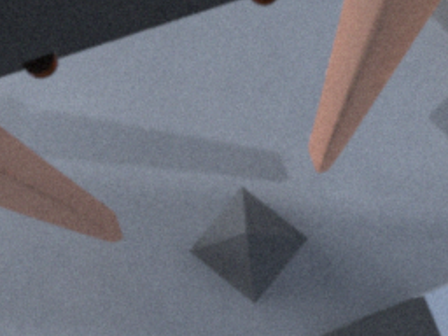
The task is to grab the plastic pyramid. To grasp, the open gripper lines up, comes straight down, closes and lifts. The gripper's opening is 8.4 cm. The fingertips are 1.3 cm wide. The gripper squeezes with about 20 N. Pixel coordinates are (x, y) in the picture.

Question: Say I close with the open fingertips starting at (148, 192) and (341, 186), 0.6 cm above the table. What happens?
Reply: It slips out of the fingers as they lift.
